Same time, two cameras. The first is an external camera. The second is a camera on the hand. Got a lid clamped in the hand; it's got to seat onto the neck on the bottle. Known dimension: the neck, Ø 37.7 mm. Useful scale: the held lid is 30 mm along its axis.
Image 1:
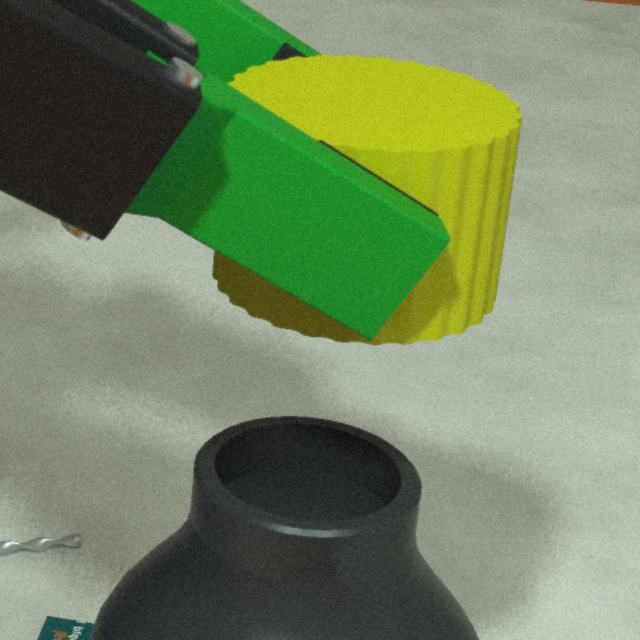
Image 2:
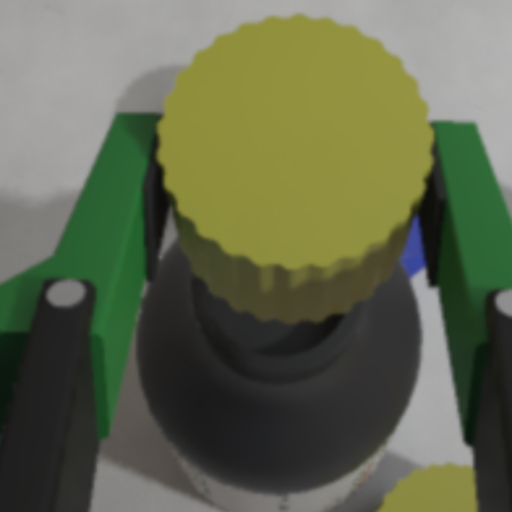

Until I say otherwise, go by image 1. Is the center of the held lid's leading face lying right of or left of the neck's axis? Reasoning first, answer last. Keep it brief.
Bottom at x=352, y=280, neck at x=307, y=470
Gap along the axis ≈ 35.8 mm
Pushed straight on, it lands at x=331, y=478
Its miss has a component of 24.5 px right
Scale that way ≈ 6.12 px/mm
Offset = 24.5 / 6.12 = 4.0 mm
Answer: right
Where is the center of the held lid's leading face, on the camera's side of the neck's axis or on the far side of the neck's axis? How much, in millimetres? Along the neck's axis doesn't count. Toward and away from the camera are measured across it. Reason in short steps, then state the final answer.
Image 1: bottom at x=352, y=280, neck at x=307, y=470
Image 2: bottom at x=294, y=200, neck at x=279, y=279
Let g be the gap along the axis, d the offset away from image 1's camera, and s the offset to the right in image 1
s ≈ 4.0 mm
In image 1 it looks 29.9 mm out along the axis: 0.86 g + 0.51 d = 29.9
In image 2 it looks 2.6 mm across the axis (right is positive): -0.98 d + 0.22 s = 2.6
Solving: g = 35.8 mm, d = -1.8 mm
Answer: 1.8 mm to the camera's side
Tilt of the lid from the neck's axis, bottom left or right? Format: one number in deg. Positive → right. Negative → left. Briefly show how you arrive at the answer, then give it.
Bottom at x=352, y=280
20 mm back along its center line: x=365, y=161
If it were straight, that would be at x=365, y=161
The difference has a component of 0.0 px right
At about 6.67 px/mm, that's 0.0 / 6.67 = 0.0 mm
Its rear end leans asin(0.0 / 20) = 0° that way
Answer: 0
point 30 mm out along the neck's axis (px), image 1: x=324, y=306
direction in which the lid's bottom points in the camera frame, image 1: [-0.04, 0.92, 0.40]
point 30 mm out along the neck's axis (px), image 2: x=279, y=230
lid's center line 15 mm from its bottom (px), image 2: x=295, y=168
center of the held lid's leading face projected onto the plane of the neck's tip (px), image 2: x=292, y=263
